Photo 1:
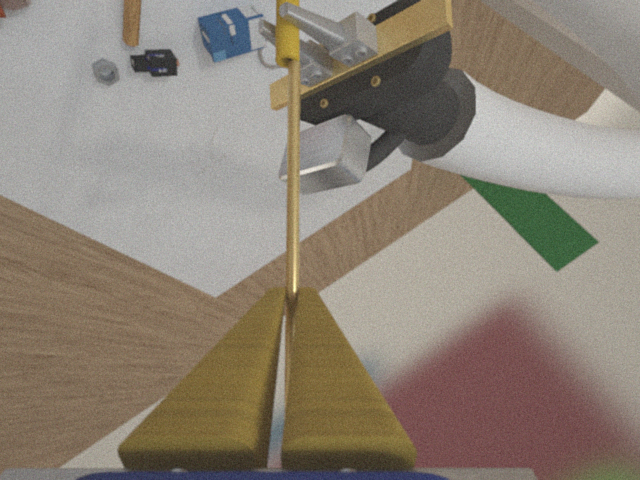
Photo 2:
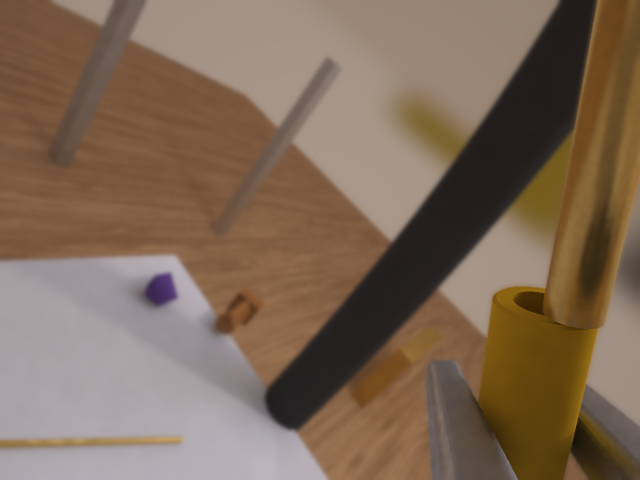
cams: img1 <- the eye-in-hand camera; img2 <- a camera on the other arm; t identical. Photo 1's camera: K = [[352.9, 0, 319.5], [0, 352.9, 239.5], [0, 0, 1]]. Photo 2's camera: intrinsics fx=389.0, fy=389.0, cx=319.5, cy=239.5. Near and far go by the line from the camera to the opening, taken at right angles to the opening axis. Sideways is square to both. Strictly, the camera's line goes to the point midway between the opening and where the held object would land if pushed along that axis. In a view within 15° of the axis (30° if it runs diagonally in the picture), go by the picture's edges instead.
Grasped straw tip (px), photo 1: (294, 64)
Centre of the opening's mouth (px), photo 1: (287, 61)
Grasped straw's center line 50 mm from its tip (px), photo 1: (293, 174)
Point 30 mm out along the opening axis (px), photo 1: (286, 127)
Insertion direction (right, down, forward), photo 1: [0.00, -0.99, 0.11]
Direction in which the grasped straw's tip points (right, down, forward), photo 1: [0.00, -0.99, 0.11]
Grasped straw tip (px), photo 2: (572, 315)
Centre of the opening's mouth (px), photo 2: (543, 303)
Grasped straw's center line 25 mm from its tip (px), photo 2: (627, 48)
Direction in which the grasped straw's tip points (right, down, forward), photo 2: [0.00, 0.96, 0.29]
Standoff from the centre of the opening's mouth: 0 mm
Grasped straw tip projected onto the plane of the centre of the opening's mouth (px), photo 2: (572, 316)
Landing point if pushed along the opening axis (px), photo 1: (294, 64)

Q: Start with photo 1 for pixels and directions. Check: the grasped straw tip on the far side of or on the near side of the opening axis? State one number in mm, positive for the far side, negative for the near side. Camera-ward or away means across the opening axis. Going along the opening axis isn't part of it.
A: 1

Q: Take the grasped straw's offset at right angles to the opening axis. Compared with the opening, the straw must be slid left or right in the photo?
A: Left

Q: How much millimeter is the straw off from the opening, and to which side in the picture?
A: 3 mm to the right
